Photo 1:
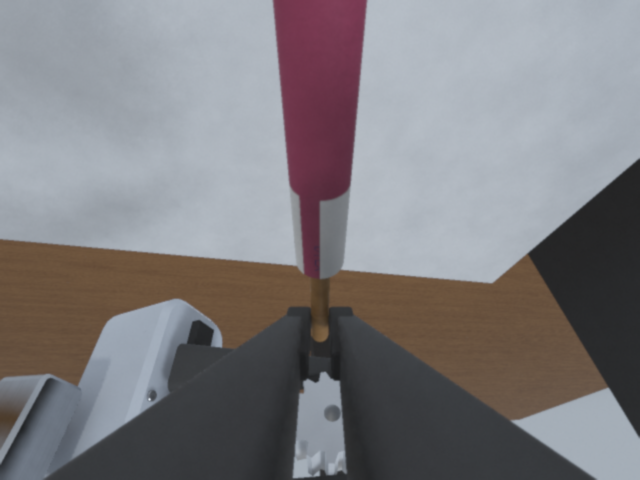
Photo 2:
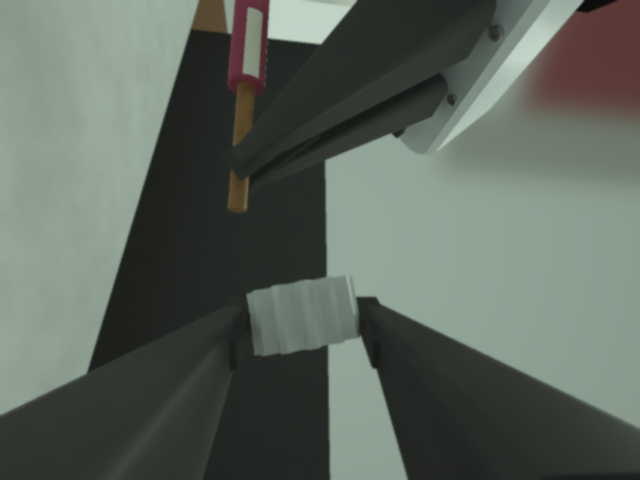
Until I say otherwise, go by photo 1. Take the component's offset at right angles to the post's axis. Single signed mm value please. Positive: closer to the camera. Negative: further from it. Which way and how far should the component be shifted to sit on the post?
-20.7

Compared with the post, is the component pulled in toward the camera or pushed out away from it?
Pulled in

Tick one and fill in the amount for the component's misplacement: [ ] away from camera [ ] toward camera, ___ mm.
Toward camera, 20.7 mm

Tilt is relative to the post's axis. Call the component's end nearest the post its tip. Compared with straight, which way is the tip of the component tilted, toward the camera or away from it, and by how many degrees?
Away from the camera, 10.8°

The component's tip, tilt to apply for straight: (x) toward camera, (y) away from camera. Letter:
x

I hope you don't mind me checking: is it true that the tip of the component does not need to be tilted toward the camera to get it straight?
No

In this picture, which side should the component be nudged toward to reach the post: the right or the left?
It should be nudged toward the left.

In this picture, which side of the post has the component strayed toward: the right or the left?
It has strayed toward the right.
